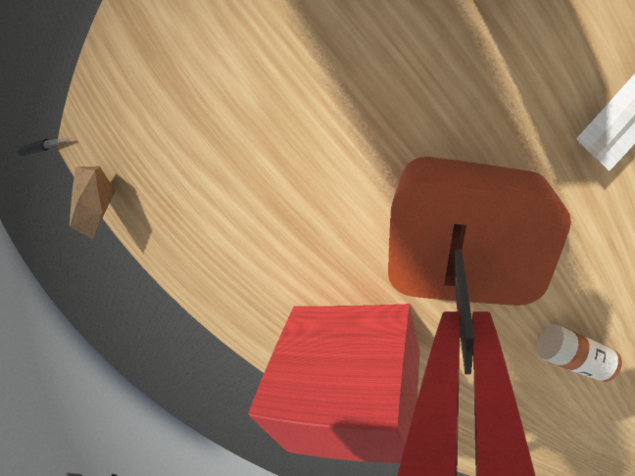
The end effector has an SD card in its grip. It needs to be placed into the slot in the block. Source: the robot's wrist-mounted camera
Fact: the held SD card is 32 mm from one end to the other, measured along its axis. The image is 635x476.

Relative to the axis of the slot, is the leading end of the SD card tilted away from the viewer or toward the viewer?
toward
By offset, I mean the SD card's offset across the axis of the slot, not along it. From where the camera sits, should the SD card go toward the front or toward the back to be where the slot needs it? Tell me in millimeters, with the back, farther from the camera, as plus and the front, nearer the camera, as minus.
-4.0 mm
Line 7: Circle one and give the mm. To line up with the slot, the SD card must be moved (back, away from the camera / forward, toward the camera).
Forward, toward the camera, 4.0 mm
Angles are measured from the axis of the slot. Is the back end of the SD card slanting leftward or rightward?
It slants rightward.
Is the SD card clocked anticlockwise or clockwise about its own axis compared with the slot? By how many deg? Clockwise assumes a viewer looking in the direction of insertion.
anticlockwise, 9 deg
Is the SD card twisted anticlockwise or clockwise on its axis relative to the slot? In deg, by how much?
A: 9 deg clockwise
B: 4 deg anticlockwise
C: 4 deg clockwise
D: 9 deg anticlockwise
D
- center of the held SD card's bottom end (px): (458, 273)
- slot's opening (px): (454, 257)
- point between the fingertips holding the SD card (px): (466, 316)
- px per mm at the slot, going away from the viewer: 2.4
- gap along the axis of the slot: 4.3 mm
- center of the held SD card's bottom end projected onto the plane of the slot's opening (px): (457, 266)
